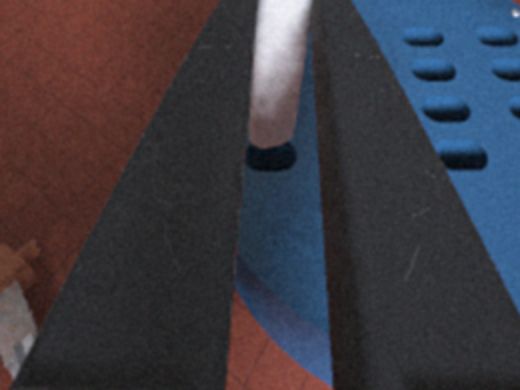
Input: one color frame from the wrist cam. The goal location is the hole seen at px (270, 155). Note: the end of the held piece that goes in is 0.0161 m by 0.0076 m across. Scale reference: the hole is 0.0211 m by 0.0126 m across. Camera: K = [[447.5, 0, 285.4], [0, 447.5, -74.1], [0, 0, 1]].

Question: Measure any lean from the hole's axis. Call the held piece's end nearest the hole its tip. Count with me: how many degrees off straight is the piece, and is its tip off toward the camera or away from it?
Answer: 5 degrees, toward the camera.

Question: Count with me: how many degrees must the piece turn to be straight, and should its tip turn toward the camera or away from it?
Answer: 5 degrees, away from the camera.

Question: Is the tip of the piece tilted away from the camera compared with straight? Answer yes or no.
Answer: no

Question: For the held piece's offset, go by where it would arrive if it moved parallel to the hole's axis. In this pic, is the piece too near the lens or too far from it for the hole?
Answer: Too near

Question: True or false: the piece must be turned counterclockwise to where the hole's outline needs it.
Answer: False

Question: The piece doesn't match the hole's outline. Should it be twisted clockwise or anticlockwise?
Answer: clockwise

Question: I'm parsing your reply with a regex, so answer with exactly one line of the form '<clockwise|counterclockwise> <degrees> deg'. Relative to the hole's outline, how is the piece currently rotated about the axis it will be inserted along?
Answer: counterclockwise 16 deg

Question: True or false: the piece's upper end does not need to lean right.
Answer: true

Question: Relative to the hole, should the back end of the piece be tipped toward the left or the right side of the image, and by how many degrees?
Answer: Toward the left side, 6 degrees
